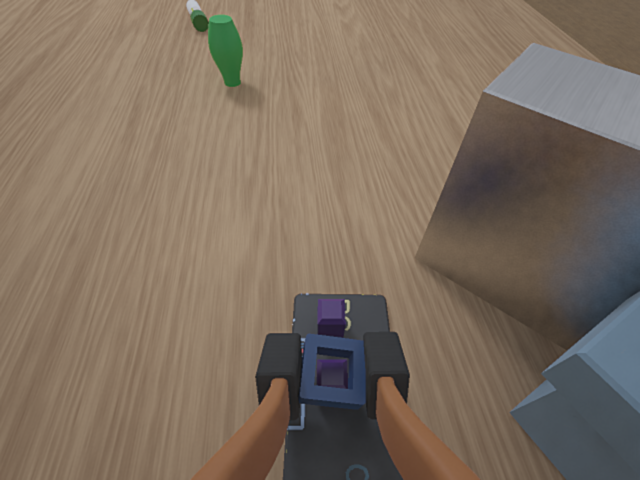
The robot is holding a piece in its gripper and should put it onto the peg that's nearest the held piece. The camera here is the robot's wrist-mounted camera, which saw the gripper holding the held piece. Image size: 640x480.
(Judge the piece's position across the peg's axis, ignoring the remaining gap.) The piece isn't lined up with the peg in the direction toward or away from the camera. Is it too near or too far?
Too near
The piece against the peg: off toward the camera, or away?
toward the camera
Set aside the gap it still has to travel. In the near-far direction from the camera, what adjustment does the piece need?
Move it farther from the camera.
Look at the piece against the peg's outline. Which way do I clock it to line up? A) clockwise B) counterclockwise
B
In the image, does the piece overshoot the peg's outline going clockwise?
Yes.
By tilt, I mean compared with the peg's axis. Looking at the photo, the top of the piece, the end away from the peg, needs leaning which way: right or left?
left
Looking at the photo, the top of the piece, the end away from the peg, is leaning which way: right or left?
right
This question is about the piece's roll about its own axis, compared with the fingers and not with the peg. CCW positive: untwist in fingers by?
+4°
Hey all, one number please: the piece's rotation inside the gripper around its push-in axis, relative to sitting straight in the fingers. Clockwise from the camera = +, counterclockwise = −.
4°
